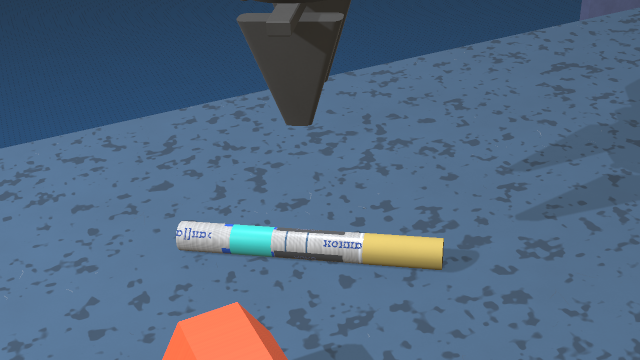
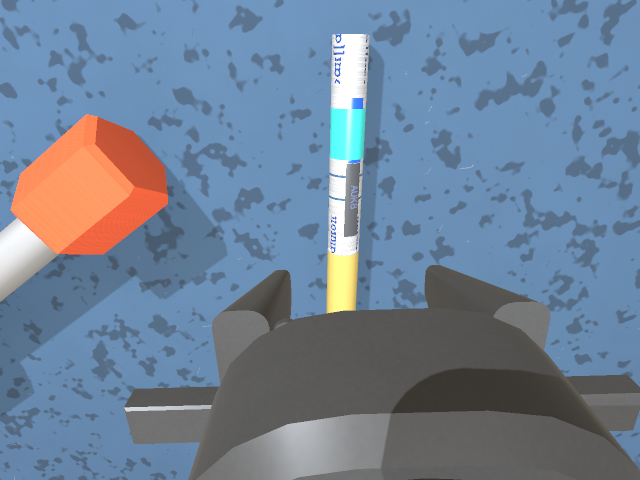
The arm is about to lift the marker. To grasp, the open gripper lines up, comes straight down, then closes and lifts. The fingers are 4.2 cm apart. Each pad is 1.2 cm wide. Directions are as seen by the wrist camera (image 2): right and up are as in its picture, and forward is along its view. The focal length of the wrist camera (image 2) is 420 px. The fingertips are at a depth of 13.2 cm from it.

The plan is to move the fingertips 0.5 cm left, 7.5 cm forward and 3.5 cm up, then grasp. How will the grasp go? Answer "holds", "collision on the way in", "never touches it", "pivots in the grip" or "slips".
holds

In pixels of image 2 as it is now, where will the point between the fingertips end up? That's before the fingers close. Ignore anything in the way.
(333, 195)

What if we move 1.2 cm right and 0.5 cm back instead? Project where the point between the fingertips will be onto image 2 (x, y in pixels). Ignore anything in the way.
(398, 284)

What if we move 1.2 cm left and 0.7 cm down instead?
(318, 306)
